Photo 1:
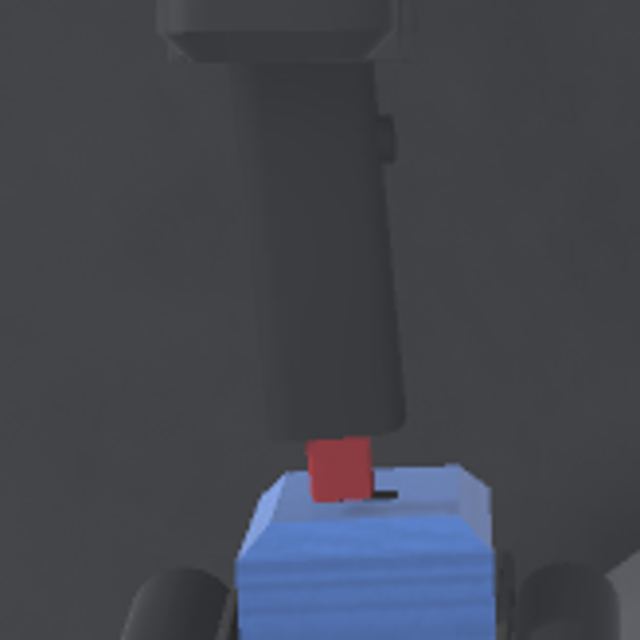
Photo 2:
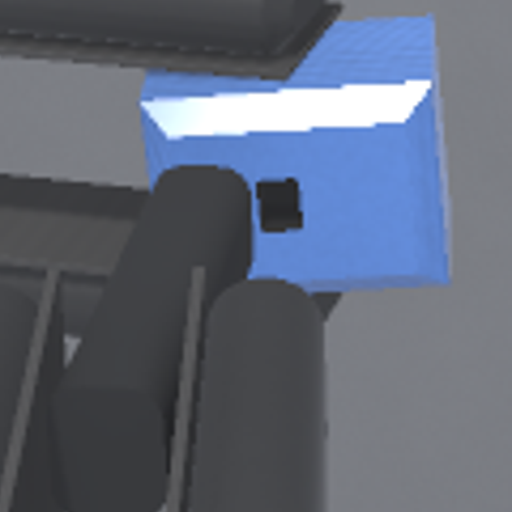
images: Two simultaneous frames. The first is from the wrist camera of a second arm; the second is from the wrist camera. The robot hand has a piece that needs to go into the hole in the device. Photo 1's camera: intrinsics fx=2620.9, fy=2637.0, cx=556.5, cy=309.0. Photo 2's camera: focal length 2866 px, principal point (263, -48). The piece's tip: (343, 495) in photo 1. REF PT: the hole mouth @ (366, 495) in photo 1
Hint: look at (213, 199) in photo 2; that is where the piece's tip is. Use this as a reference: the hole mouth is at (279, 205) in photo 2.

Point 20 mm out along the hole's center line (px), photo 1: (354, 209)
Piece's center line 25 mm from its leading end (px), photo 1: (307, 129)
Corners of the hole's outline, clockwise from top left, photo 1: (336, 492), (398, 490), (397, 499), (334, 501)
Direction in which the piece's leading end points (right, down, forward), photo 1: [0.08, 0.98, 0.20]
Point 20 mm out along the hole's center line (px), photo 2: (262, 328)
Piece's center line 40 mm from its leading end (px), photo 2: (111, 443)
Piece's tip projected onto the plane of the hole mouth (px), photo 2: (214, 193)
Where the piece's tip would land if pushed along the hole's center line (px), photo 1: (344, 510)
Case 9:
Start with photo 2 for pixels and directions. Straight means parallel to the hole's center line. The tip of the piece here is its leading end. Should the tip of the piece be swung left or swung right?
It should be swung left.
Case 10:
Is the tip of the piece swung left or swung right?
It's swung right.
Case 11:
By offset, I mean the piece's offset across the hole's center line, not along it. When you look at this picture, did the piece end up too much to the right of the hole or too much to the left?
left
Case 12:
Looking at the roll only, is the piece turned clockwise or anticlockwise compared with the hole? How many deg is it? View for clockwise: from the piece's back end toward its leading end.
Clockwise, 4°
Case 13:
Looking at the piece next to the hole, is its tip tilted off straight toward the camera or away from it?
Its tip is tilted off away from the camera.
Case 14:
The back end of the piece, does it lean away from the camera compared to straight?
No
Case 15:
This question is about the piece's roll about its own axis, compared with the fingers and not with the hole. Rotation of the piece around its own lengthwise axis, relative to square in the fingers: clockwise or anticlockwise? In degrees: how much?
0°
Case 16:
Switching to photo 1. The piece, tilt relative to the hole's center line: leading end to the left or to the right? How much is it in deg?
Right, 3°
